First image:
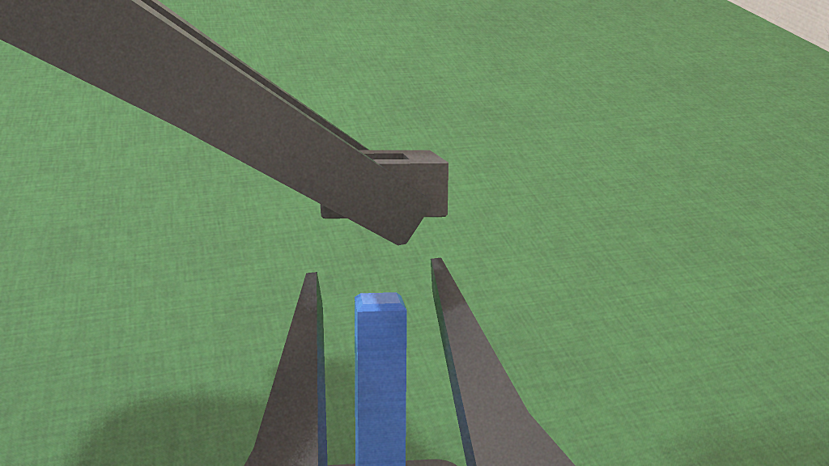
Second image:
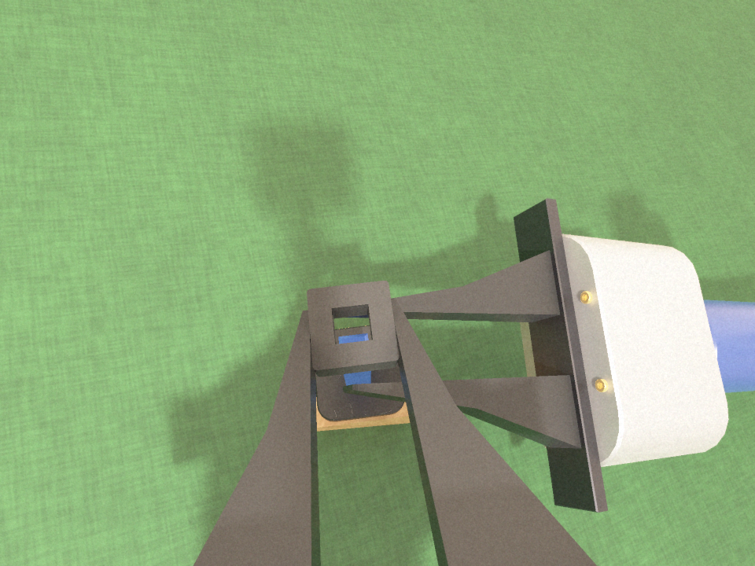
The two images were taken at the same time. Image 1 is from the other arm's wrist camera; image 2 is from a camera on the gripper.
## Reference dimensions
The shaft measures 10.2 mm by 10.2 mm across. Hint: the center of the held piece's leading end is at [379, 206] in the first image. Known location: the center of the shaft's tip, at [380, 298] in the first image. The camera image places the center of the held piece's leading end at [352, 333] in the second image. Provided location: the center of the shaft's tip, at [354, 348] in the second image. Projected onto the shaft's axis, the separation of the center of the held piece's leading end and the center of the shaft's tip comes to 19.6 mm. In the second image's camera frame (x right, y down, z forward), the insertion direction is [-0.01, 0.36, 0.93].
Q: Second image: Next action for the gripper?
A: It's lined up and straight, so slide it straight on.
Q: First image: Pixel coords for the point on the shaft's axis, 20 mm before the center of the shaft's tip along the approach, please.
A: [380, 204]
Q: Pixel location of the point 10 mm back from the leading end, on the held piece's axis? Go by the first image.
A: [379, 158]
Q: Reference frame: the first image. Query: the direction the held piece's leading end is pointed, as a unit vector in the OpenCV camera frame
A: [-0.01, 0.98, 0.21]
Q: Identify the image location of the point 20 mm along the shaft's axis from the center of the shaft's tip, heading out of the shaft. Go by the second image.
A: [352, 332]
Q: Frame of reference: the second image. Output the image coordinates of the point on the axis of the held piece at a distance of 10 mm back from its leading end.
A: [351, 324]
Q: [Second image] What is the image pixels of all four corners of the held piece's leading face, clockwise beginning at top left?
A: [310, 300], [387, 291], [397, 367], [316, 377]
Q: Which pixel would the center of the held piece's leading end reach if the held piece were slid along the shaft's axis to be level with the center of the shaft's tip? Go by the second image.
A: [354, 348]
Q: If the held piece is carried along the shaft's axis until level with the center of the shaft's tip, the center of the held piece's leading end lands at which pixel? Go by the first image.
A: [379, 298]
